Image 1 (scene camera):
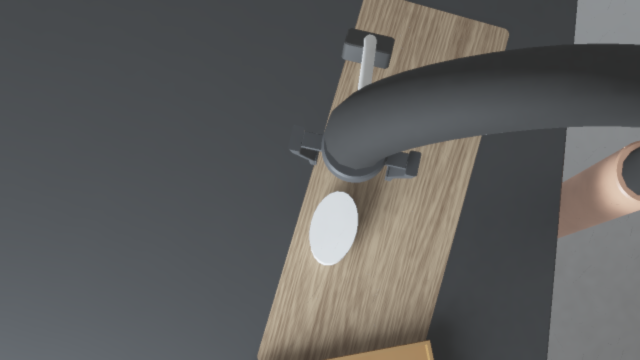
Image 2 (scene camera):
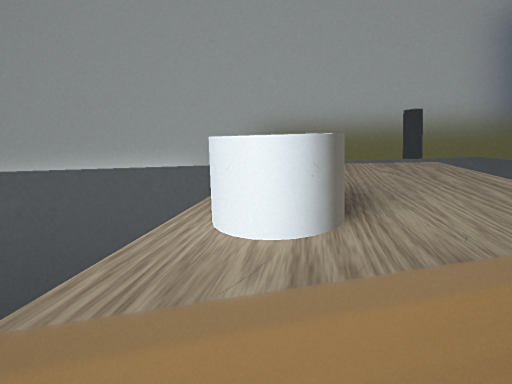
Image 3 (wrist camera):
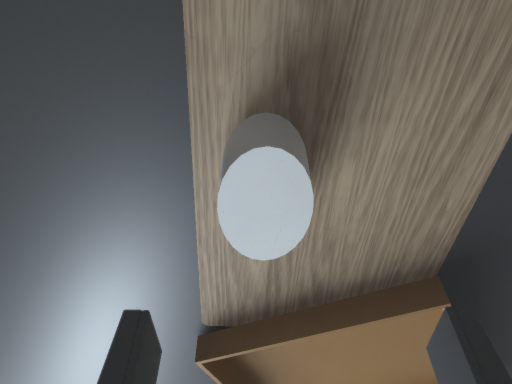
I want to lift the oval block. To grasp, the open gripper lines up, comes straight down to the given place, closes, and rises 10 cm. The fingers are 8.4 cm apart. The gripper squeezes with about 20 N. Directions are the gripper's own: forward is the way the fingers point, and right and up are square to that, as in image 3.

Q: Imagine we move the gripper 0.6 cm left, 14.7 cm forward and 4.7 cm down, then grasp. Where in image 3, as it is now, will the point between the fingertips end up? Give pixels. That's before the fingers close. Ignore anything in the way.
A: (265, 165)

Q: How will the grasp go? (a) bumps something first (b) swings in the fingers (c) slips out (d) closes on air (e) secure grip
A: e

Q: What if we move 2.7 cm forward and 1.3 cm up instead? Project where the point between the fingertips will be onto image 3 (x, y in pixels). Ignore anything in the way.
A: (290, 235)

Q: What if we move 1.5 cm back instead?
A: (299, 378)

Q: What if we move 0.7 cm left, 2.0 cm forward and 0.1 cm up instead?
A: (269, 273)

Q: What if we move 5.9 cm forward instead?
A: (283, 200)

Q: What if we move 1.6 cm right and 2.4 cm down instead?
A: (339, 367)
